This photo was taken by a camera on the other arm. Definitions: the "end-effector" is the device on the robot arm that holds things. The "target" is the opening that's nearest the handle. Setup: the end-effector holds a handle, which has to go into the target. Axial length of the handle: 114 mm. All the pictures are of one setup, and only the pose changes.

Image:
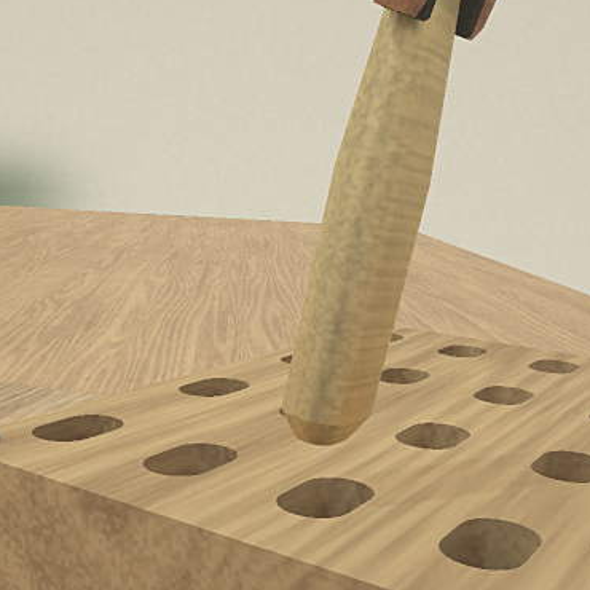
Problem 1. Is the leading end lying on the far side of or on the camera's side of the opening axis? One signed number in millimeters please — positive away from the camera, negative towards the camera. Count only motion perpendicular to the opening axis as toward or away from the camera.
-2

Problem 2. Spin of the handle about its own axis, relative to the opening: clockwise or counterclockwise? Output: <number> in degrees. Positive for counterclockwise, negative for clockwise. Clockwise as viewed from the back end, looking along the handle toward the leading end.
0
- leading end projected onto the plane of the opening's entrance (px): (315, 499)
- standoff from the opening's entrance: 10 mm

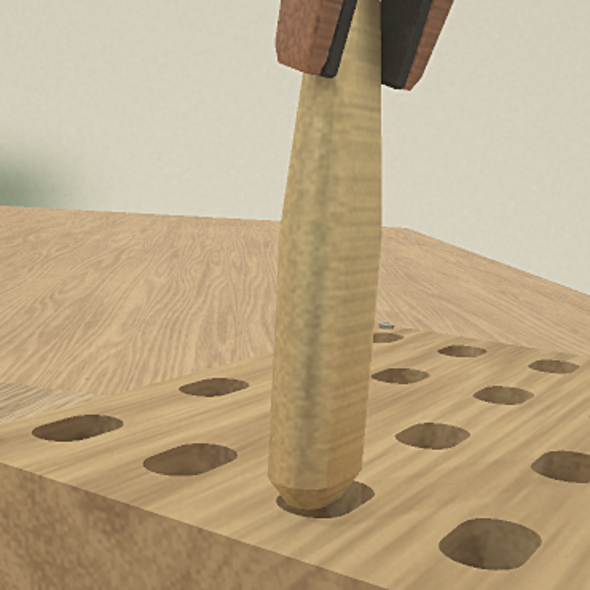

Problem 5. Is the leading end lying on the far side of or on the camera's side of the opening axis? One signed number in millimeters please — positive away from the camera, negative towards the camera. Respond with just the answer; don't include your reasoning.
-7

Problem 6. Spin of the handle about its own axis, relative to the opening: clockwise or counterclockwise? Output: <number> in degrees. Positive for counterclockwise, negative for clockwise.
-1

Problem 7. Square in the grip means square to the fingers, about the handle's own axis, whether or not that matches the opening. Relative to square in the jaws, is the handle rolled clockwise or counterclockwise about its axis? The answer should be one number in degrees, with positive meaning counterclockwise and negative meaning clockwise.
+9
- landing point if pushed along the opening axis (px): (312, 511)
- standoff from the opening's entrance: 2 mm
